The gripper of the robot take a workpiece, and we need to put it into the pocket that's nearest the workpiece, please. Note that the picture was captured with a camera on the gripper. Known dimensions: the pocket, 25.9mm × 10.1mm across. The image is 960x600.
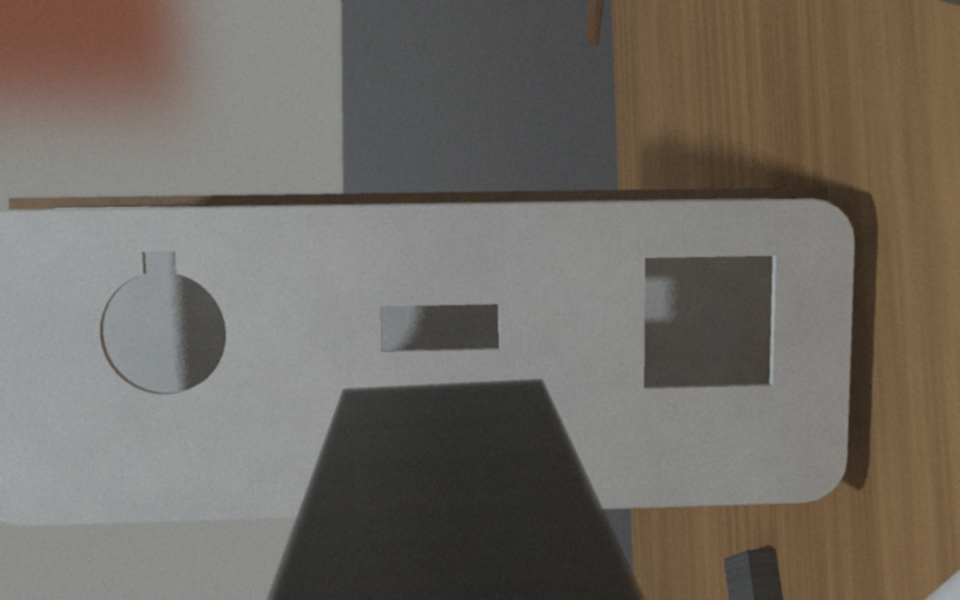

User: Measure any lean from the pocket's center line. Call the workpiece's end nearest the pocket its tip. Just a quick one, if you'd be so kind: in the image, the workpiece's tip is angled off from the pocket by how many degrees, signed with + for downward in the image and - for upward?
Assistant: -3°
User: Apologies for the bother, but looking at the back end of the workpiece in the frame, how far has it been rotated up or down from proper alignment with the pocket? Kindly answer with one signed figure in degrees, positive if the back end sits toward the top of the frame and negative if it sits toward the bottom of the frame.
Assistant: -3°
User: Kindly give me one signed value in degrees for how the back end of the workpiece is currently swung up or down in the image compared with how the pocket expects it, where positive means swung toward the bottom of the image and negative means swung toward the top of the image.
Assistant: +3°
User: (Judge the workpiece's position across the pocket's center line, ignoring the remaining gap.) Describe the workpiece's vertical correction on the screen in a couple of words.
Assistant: Move it down
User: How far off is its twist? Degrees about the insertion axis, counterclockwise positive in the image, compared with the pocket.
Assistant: +2
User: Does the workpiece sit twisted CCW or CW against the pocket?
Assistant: It sits twisted 2° CCW.
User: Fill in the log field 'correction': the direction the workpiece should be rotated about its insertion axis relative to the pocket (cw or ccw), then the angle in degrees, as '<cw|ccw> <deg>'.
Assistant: cw 2
